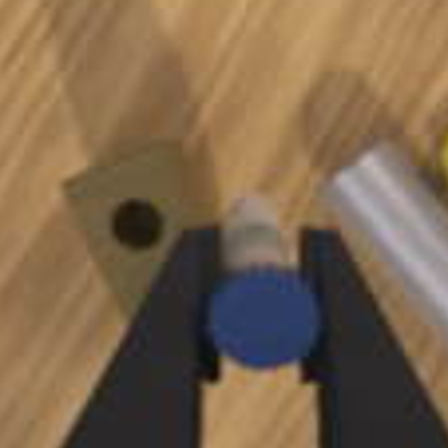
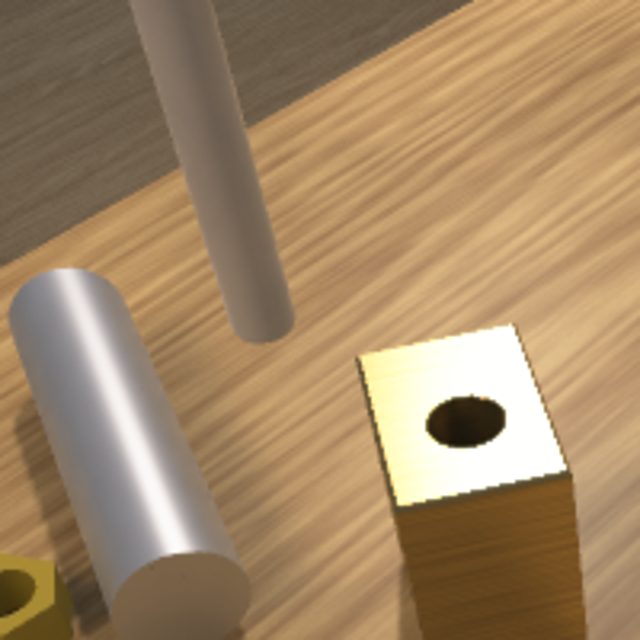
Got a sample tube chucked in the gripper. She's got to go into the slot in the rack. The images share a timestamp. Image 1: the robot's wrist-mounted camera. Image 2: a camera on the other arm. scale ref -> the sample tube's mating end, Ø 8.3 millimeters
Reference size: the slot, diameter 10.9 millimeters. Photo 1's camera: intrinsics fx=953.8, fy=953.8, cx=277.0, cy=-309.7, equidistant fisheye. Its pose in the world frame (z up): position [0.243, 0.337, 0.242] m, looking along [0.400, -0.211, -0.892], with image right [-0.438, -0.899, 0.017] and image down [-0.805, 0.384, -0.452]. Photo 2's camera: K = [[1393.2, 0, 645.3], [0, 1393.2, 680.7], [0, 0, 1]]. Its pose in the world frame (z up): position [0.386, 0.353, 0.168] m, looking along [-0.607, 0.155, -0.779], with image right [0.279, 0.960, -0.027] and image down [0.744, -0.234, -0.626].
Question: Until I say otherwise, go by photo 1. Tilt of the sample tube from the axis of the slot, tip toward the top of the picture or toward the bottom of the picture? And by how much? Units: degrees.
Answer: Up, 2 degrees
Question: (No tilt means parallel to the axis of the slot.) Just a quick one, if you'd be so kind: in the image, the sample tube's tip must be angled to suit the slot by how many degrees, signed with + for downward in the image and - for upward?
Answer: +2°
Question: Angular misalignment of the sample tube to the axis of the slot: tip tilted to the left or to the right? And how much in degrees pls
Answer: Left, 1 degree
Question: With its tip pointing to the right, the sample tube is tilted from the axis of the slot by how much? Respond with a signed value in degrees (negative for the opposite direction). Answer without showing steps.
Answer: -1
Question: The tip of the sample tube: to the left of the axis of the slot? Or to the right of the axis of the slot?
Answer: Right
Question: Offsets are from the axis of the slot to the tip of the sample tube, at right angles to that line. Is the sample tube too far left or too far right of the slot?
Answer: right
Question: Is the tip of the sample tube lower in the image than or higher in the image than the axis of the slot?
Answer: Higher
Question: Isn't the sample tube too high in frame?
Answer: Yes
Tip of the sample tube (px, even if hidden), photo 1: (251, 213)
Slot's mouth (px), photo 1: (136, 224)
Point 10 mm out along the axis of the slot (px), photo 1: (130, 229)
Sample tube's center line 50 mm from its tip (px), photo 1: (256, 255)
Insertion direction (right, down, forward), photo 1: [-0.02, 0.45, 0.89]
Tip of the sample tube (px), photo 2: (265, 326)
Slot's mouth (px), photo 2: (466, 421)
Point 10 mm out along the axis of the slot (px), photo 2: (456, 362)
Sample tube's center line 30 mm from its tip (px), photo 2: (199, 99)
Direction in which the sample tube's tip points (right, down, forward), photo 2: [0.04, 0.66, 0.75]
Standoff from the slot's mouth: 16.8 mm
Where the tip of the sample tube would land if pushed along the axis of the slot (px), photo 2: (294, 427)
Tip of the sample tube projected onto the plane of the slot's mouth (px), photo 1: (252, 206)
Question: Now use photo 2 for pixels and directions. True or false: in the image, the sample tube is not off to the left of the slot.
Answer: False
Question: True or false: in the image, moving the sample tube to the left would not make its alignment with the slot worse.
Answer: False
